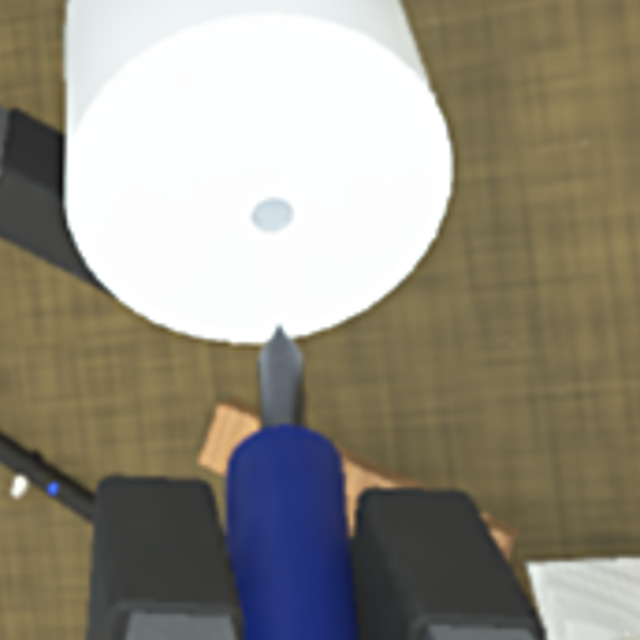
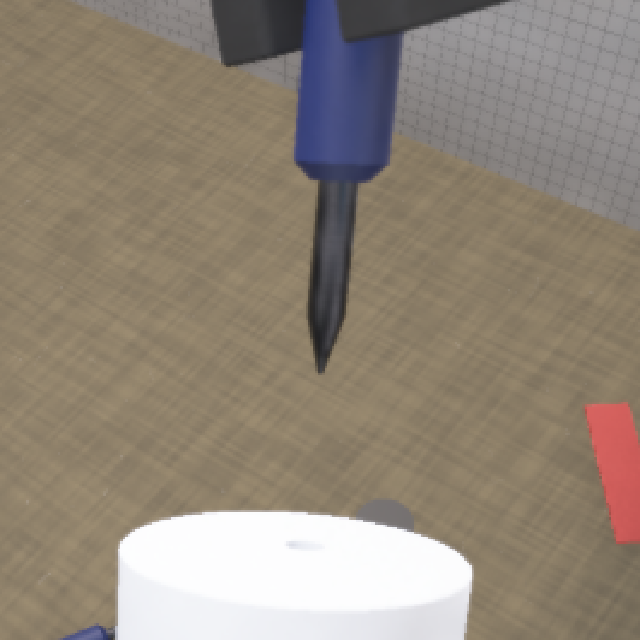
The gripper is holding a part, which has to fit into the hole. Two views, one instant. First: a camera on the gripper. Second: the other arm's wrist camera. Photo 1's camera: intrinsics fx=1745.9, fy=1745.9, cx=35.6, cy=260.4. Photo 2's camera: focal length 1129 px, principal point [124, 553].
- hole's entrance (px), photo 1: [272, 215]
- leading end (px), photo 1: [279, 324]
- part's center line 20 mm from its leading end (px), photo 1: [283, 442]
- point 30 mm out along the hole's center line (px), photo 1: [301, 377]
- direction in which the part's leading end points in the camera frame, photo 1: [0.10, -0.53, 0.84]
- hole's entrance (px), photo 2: [304, 545]
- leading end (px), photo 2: [320, 373]
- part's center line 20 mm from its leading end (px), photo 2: [336, 203]
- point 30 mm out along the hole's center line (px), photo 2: [322, 308]
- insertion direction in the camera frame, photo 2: [-0.03, 0.96, 0.27]
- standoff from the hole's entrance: 22 mm
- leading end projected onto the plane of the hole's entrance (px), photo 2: [306, 549]
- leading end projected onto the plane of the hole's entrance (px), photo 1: [259, 208]
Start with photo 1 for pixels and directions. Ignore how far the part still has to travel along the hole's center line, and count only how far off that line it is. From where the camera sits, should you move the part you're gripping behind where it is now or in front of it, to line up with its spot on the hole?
Behind
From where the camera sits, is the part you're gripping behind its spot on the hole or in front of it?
In front
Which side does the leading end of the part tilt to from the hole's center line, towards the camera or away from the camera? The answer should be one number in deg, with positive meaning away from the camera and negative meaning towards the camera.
+4
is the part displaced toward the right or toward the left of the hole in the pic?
toward the left
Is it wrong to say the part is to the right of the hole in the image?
Yes
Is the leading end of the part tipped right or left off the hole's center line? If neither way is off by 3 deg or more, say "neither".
right
